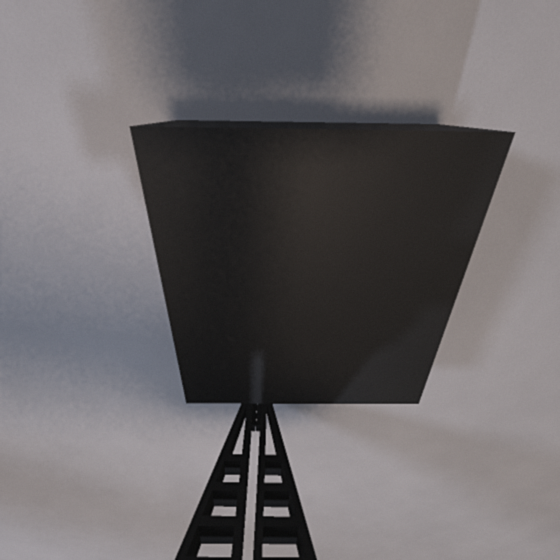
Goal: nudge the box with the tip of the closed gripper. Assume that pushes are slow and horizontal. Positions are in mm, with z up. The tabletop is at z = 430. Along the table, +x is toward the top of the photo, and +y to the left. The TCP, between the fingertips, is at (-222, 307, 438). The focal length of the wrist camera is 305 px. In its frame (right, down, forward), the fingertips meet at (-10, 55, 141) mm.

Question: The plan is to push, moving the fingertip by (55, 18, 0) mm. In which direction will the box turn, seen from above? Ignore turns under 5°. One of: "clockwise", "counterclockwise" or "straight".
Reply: clockwise
